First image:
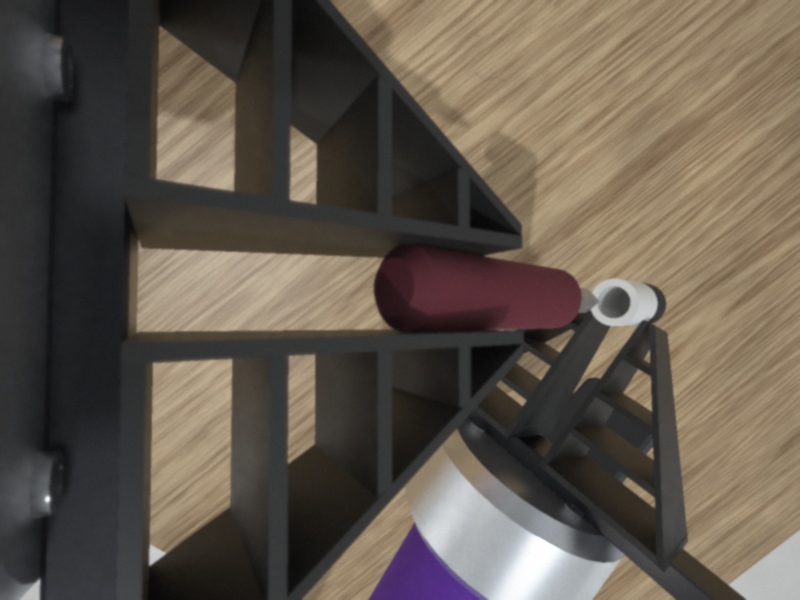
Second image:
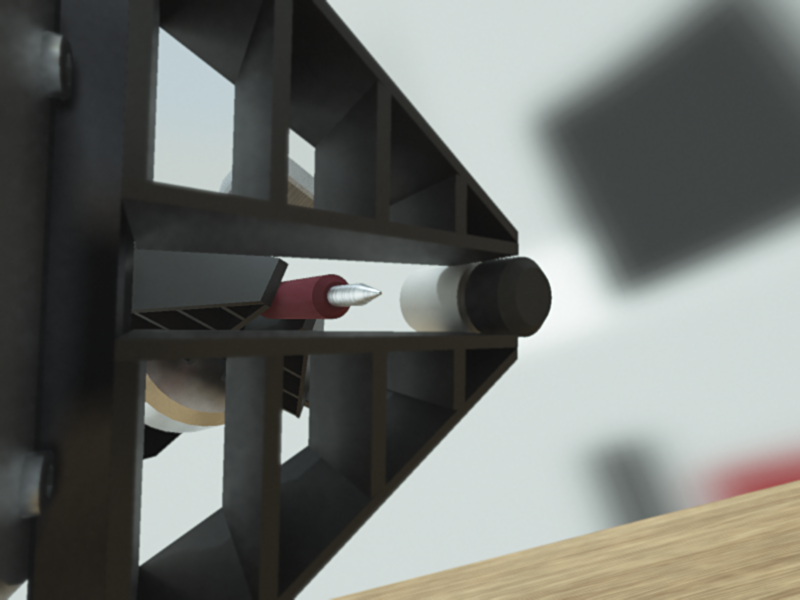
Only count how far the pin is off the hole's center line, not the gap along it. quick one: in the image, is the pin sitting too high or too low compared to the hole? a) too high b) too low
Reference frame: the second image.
a

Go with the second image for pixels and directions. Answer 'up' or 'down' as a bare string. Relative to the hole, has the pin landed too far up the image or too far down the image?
up

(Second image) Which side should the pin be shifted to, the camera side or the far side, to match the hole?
The camera side, 1.1 mm.
